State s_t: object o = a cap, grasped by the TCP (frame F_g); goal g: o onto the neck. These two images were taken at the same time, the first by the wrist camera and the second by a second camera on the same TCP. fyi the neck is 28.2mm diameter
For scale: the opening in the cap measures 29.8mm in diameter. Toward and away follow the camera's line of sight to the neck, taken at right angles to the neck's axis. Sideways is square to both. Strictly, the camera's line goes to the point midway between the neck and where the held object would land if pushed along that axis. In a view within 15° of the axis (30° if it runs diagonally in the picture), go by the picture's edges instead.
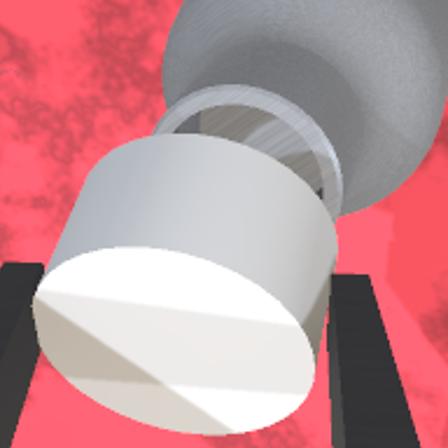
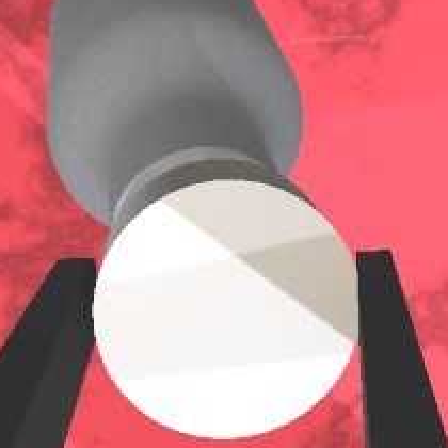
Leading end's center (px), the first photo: [207, 232]
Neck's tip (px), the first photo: [240, 184]
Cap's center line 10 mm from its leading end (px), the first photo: [189, 292]
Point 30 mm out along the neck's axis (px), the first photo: [172, 294]
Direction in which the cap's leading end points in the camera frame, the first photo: [0.19, -0.69, 0.70]
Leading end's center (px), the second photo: [220, 274]
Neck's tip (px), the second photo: [204, 231]
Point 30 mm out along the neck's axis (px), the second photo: [233, 347]
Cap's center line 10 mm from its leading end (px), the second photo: [224, 293]
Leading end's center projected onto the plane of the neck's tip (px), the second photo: [208, 227]
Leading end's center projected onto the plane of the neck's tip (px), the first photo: [235, 187]
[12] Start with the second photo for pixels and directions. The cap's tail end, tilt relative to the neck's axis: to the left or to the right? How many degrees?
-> 0.4 deg left
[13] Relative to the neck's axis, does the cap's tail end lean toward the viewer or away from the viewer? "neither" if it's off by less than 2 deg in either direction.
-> Toward
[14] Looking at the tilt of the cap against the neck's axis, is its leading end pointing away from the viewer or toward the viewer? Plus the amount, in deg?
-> 18.3 deg away
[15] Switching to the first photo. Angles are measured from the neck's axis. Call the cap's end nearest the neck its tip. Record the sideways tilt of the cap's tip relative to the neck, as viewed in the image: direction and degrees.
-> Left, 10.6°
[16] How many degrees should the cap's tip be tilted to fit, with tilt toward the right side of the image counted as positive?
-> 10.6°
